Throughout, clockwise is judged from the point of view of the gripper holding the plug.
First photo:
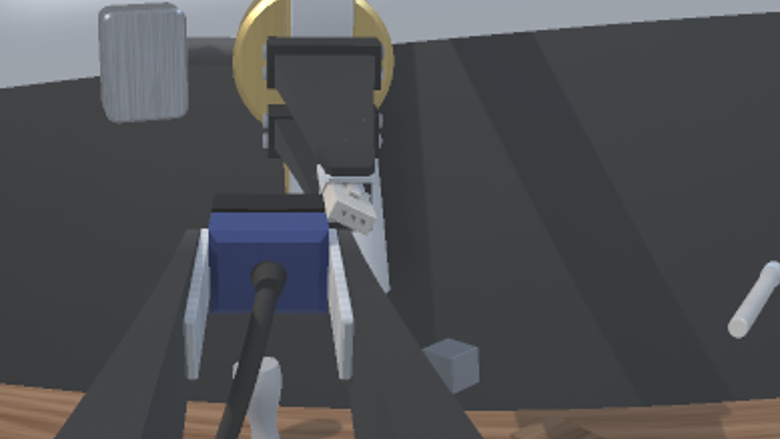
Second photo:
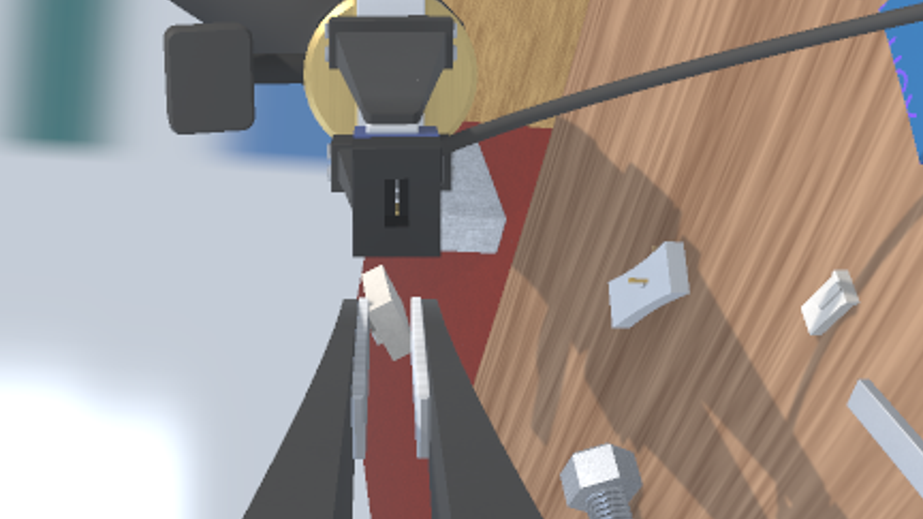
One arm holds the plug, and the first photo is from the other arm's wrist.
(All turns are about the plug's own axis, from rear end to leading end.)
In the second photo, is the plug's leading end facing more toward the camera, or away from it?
Away
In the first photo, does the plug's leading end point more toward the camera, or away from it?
Toward
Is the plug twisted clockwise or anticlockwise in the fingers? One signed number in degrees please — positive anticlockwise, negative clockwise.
26
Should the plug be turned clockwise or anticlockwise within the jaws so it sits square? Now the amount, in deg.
Clockwise, 26°
